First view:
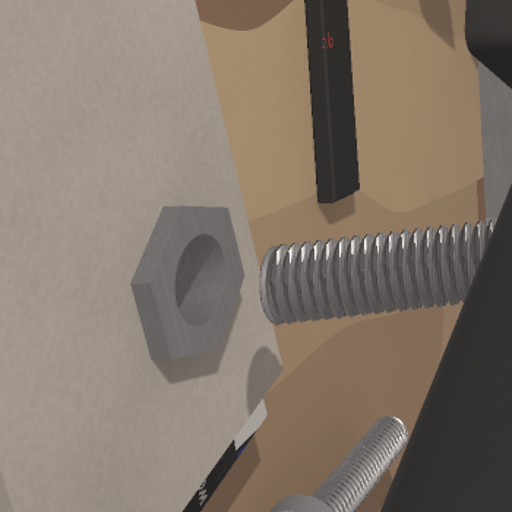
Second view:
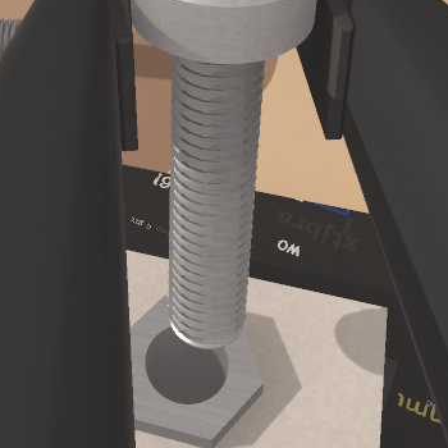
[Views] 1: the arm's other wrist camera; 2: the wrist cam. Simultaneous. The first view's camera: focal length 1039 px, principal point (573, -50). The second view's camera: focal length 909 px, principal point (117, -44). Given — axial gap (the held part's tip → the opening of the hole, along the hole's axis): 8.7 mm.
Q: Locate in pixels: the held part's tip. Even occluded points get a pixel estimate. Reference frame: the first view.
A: (274, 284)
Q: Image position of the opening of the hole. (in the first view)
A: (201, 279)
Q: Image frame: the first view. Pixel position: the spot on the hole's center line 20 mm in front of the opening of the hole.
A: (347, 276)
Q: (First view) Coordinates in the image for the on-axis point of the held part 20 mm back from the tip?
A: (427, 267)
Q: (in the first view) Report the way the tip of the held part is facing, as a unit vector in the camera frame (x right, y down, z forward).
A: [-0.99, 0.14, 0.09]
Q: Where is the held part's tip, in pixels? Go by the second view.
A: (206, 318)
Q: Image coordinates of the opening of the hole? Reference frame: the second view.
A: (186, 362)
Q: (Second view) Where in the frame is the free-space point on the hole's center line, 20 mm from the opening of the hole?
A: (187, 276)
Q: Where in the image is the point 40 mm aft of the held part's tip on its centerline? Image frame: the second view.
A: (218, 64)
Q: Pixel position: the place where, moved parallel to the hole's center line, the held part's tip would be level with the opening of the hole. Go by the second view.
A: (205, 353)
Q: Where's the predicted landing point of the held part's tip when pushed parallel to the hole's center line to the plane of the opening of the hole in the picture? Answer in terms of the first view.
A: (212, 285)
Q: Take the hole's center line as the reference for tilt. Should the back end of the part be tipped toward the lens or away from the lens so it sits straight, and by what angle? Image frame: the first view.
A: Toward the lens, 7°
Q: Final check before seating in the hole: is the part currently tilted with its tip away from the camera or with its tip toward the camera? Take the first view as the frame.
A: It is tilted with its tip 7° toward the camera.
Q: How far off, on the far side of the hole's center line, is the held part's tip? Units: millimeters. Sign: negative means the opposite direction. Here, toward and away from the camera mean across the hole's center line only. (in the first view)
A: 2.7
